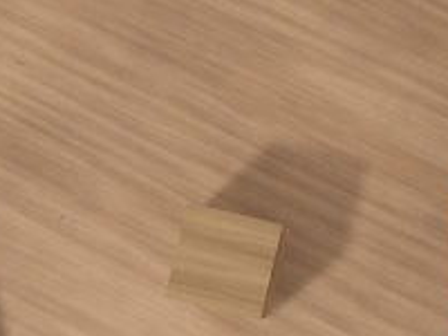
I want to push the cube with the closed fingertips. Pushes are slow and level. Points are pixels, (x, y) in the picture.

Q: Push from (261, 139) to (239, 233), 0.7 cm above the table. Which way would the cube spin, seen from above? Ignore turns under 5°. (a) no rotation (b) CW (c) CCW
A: a
